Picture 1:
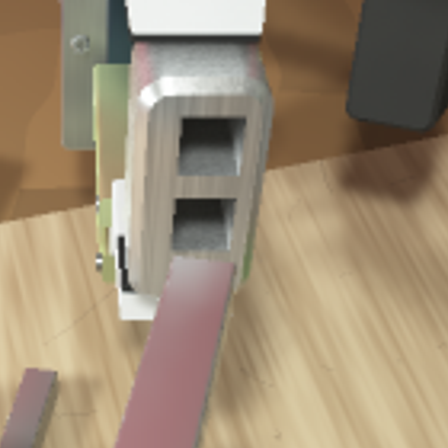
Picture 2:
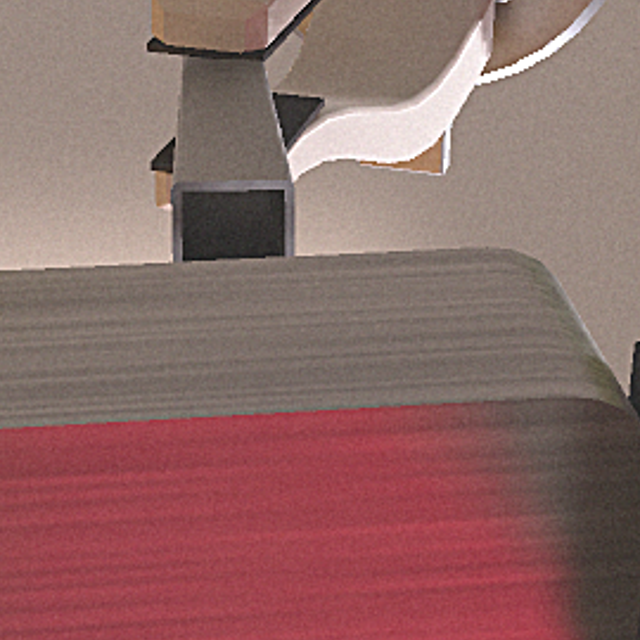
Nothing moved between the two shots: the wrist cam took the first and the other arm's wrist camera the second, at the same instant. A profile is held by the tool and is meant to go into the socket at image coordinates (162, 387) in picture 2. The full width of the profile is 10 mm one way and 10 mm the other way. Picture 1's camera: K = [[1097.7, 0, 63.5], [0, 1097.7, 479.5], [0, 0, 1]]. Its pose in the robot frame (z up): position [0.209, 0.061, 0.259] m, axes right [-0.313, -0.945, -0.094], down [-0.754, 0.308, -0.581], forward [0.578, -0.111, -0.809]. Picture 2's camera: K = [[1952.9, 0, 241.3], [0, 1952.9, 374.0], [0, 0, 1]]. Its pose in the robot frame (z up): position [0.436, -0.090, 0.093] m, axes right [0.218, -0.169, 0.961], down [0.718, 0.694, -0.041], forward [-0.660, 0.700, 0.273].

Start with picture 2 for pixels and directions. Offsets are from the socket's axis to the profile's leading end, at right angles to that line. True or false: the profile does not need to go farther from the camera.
True
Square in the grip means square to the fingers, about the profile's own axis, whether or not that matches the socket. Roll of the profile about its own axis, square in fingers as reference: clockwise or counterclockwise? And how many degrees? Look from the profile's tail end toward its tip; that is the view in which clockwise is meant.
clockwise, 1°
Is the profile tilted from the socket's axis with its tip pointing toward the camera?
yes
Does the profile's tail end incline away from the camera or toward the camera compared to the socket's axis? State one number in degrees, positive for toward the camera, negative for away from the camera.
-14
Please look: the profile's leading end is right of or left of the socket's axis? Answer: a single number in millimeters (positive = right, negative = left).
+7.3
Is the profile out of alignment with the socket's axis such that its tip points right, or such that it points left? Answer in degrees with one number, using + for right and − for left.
-3
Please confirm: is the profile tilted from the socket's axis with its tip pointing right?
no
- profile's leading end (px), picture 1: [201, 288]
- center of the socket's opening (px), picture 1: [202, 225]
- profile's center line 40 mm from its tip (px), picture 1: [161, 444]
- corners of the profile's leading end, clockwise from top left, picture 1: [172, 255], [237, 263], [230, 319], [167, 311]
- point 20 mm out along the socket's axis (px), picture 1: [213, 291]
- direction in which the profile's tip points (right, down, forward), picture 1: [0.22, -0.63, 0.74]
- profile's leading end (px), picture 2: [233, 241]
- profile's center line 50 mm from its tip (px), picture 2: [226, 144]
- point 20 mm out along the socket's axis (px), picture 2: [141, 259]
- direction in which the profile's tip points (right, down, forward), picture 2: [0.02, 0.27, -0.96]
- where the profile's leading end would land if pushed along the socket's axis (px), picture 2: [282, 427]
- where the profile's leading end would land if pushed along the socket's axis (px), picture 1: [186, 185]
